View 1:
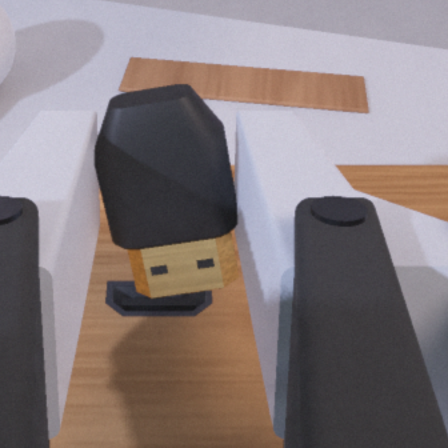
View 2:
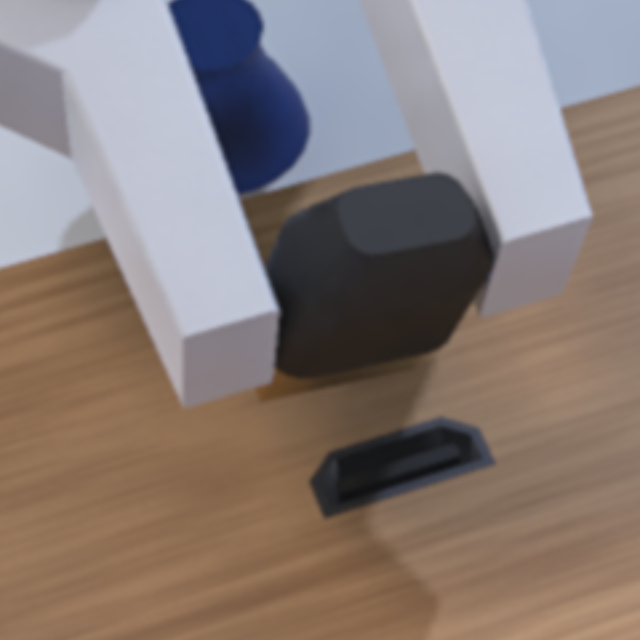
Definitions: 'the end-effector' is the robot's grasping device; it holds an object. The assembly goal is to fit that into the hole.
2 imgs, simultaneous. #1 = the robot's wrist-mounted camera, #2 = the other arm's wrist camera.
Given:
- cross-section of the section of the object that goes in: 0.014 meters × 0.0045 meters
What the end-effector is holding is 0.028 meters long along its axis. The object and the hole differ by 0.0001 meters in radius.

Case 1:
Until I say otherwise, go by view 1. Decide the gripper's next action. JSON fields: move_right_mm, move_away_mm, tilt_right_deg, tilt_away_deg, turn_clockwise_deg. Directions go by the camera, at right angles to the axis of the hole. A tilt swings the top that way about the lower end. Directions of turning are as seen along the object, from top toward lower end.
{"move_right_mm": -4.1, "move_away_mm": 5.4, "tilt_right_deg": 11, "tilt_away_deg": -16, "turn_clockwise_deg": 0}
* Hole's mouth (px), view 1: (159, 298)
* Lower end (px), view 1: (187, 284)
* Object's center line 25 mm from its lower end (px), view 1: (153, 115)
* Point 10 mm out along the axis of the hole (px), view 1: (158, 252)
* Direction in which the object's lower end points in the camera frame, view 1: [0.18, 0.94, 0.30]
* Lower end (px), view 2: (329, 363)
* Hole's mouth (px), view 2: (398, 462)
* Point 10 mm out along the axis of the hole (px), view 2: (395, 396)
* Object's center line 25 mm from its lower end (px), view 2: (398, 228)
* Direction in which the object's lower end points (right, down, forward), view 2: [-0.29, 0.37, 0.89]
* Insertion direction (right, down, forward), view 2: [-0.02, 0.55, 0.84]
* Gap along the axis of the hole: 10 mm
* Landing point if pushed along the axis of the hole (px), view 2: (334, 428)
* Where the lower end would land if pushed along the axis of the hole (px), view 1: (186, 329)
